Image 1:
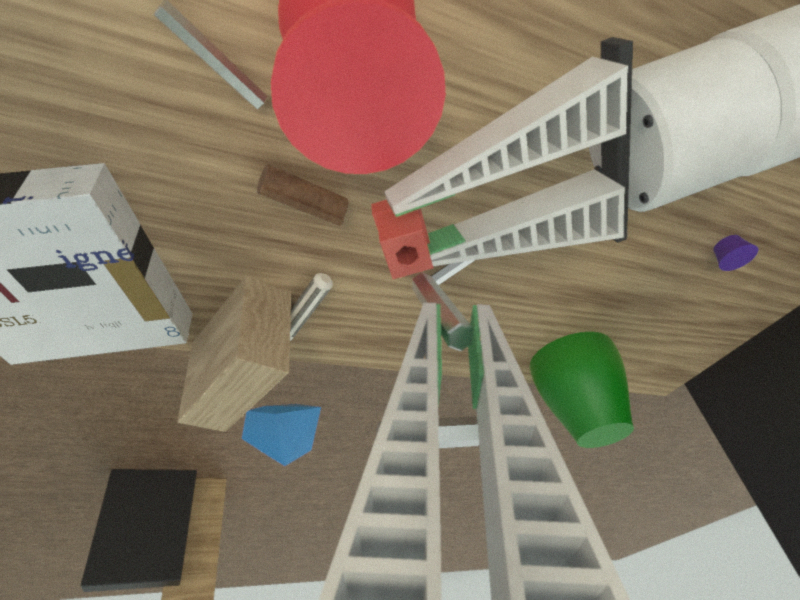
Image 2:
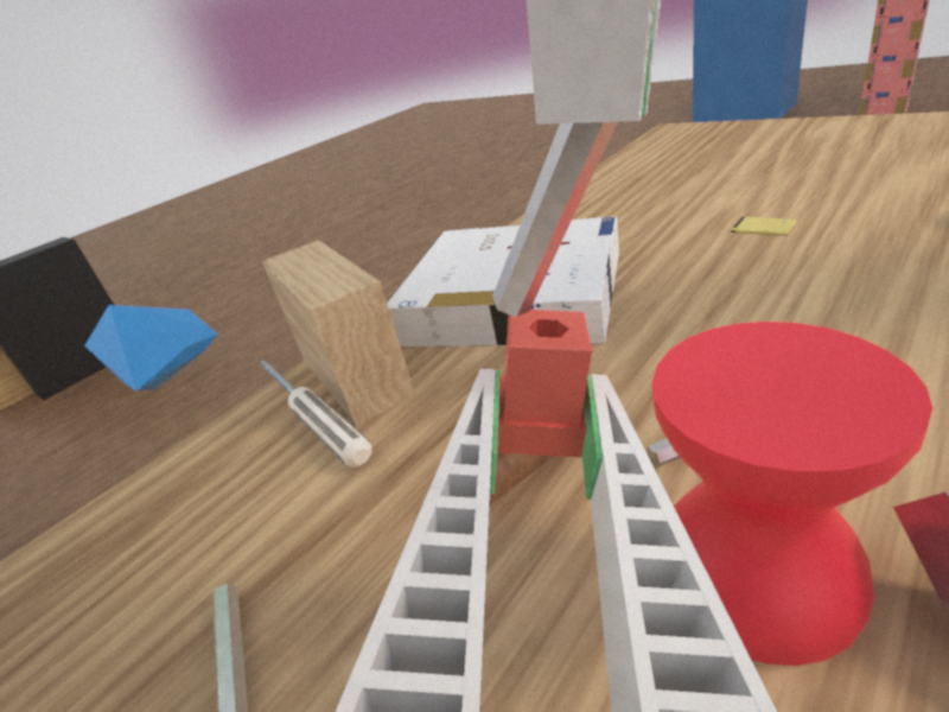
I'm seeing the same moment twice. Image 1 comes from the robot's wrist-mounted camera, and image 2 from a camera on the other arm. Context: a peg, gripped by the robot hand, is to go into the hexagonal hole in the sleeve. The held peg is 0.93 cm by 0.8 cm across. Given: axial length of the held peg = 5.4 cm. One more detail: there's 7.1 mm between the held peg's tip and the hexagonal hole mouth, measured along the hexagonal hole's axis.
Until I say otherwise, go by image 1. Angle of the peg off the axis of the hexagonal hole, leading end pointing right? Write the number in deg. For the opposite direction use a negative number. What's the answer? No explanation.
-8
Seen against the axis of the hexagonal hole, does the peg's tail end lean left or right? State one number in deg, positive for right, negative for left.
+8
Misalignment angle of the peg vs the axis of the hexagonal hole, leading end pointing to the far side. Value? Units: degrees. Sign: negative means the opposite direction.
+16
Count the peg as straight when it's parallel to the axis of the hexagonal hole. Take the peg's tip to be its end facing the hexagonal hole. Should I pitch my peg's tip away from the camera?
No.
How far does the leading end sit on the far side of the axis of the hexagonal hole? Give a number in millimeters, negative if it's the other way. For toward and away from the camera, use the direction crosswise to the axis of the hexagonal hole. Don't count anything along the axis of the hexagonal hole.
+9
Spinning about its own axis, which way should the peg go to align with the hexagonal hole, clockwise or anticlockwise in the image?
It should go anticlockwise.
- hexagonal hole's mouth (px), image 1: (407, 255)
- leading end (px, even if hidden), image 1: (421, 282)
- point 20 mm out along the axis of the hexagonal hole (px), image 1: (413, 284)
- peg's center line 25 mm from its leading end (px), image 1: (436, 304)
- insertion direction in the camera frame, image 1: [-0.09, -0.60, 0.79]
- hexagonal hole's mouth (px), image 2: (548, 327)
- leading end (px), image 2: (510, 304)
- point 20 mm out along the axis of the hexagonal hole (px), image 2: (557, 249)
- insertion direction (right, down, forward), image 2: [-0.02, 0.82, 0.56]
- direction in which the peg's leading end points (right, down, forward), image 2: [-0.28, 0.68, 0.68]
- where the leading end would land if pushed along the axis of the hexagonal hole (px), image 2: (508, 331)
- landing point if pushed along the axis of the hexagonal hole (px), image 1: (419, 272)
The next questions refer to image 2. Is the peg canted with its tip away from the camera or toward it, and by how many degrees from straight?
Tip away from the camera, 8°
